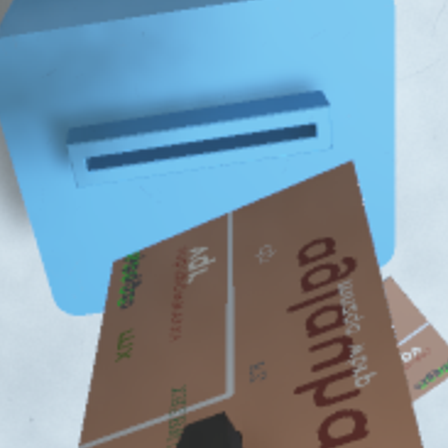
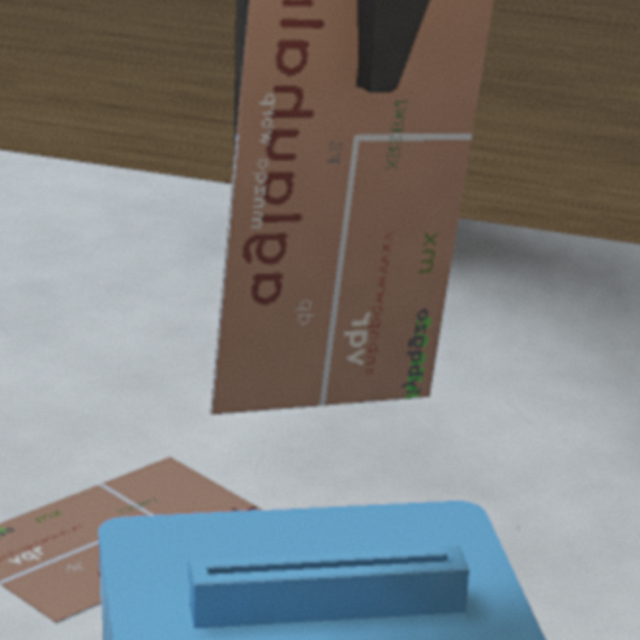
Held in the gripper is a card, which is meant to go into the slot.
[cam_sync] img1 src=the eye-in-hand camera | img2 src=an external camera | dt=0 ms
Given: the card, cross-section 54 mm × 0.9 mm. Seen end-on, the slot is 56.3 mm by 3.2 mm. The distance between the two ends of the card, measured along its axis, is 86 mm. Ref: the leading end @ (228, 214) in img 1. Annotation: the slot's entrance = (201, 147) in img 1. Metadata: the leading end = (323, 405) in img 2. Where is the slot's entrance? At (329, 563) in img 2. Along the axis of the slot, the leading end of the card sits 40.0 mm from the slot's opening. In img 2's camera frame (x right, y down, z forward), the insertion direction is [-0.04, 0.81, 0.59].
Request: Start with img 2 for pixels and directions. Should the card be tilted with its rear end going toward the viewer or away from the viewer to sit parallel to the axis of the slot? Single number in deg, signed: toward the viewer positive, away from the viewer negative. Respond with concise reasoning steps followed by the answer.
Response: If it were straight, the card would be seen about 64° from end-on
It's seen about 69° from end-on
Its rear end leans 69 - 64 = 5° away from the viewer, so its leading end points toward the viewer
=> +5
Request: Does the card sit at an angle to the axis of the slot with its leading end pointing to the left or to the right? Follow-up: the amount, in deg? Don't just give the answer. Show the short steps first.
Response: Leading end at (323, 405)
50 mm back along its center line: (353, 174)
If it were straight, that would be at (332, 179)
The difference has a component of 20.4 px to the right
At about 4.95 px/mm, that's 20.4 / 4.95 = 4.1 mm
Its rear end leans asin(4.1 / 50) = 5° that way, so its leading end points to the left
=> 5° left
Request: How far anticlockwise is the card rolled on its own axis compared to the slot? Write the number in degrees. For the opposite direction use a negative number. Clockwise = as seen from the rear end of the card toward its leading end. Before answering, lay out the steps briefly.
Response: Across its leading end, its midline runs from (216, 414) to (423, 397)
Matched to the slot, that would run from (206, 399) to (437, 411)
So it's rolled about 18° anticlockwise
=> +18
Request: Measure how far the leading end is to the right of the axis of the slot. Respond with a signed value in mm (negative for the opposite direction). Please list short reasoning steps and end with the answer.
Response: Leading end at (323, 405), slot at (329, 563)
Gap along the axis ≈ 40.0 mm
Pushed straight in, it lands at (316, 564)
Its miss has a component of 12.9 px to the left
Scale that way ≈ 4.36 px/mm
Offset = 12.9 / 4.36 = 3.0 mm
=> -3.0
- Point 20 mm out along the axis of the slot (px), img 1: (207, 179)
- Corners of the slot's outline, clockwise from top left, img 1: (84, 158), (316, 123), (316, 136), (88, 171)
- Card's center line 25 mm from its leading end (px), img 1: (228, 281)
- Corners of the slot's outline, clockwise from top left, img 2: (206, 566), (447, 553), (450, 560), (208, 574)
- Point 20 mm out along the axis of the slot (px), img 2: (333, 486)
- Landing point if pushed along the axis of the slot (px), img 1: (214, 145)
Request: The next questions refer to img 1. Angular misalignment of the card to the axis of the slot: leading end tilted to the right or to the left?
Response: Right
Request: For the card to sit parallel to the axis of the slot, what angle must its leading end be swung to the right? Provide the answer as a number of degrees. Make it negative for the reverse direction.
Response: -6
